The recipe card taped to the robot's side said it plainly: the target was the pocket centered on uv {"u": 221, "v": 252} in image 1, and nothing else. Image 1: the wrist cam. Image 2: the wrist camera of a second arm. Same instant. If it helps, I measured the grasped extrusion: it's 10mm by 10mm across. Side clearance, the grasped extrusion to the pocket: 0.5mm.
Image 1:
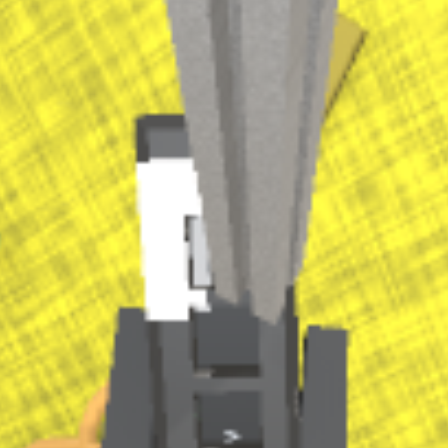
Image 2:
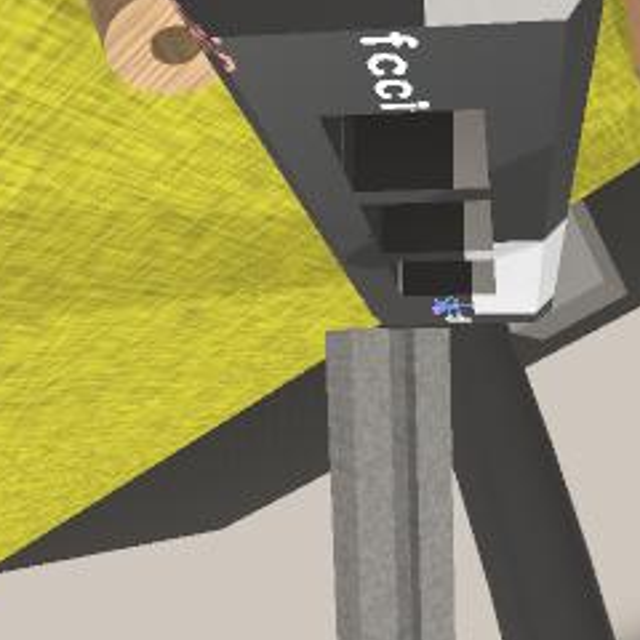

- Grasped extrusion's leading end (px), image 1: [259, 279]
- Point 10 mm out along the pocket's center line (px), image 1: [219, 253]
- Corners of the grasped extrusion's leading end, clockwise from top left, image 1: [244, 232], [303, 264], [274, 325], [215, 294]
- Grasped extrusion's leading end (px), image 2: [385, 329]
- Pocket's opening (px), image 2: [444, 279]
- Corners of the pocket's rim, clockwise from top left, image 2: [386, 262], [493, 259], [496, 294], [402, 296]
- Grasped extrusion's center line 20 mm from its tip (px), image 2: [390, 521]
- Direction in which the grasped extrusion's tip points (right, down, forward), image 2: [-0.02, -0.99, -0.11]
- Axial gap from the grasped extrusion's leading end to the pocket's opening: 7 mm
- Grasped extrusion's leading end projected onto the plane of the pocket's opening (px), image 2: [386, 268]
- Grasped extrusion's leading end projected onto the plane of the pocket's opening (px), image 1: [259, 277]
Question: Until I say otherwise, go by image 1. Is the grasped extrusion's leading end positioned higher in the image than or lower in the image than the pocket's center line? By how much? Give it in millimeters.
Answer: Lower, 4 mm
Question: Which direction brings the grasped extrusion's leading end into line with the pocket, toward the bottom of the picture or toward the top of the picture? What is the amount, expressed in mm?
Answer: Up, 4 mm
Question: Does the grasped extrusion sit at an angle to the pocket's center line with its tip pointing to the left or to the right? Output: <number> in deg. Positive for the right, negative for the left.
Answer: 0
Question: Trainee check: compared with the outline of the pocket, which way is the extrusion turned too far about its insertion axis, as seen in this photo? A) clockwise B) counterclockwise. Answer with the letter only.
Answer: A
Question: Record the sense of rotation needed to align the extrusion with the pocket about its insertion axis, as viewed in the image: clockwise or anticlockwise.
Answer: anticlockwise
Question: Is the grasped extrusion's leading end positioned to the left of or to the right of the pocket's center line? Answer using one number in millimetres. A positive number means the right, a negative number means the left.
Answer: +6
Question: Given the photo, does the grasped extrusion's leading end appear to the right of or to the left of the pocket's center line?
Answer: Right
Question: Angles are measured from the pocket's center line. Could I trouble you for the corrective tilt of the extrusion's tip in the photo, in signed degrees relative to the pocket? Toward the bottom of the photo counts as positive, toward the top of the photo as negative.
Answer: -15°
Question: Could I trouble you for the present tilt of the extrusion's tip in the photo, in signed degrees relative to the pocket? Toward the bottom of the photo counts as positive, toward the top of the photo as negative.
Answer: +15°
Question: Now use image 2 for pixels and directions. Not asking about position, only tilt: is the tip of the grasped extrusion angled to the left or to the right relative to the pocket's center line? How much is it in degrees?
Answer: Left, 2°
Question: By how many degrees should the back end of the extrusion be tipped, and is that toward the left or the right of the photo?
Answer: 2°, toward the left.
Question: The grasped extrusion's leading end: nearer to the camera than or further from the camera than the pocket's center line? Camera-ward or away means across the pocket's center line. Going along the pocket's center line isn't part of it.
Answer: Nearer
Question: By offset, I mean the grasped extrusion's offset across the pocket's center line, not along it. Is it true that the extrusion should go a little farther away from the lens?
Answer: Yes
